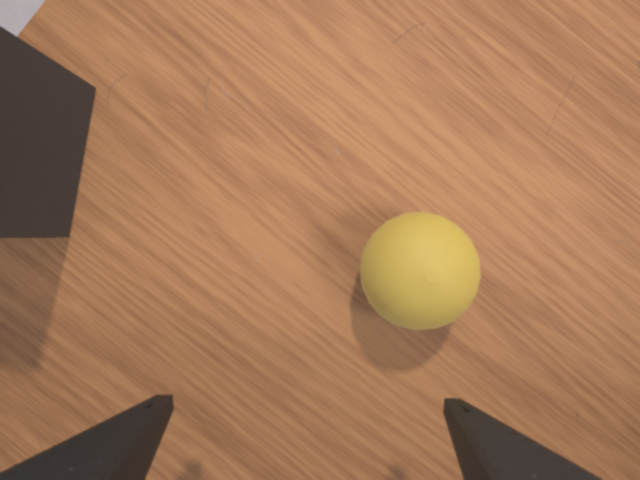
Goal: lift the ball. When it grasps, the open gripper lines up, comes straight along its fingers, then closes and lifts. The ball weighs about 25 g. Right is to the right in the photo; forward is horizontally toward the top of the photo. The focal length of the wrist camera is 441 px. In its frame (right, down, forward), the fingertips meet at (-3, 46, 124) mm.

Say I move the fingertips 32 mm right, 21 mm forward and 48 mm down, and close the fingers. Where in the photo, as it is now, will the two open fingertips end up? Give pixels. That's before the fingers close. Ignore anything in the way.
(296, 303) and (492, 305)

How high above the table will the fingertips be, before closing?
13 mm

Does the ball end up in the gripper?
No

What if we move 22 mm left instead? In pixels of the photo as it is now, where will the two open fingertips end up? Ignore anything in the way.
(95, 401) and (364, 404)

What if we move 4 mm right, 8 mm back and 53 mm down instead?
(228, 372) and (417, 374)

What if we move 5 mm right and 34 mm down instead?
(218, 366) and (431, 369)

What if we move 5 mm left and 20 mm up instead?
(121, 433) and (443, 438)

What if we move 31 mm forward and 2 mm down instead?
(175, 290) and (441, 293)

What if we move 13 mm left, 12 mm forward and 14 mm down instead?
(147, 347) and (390, 350)
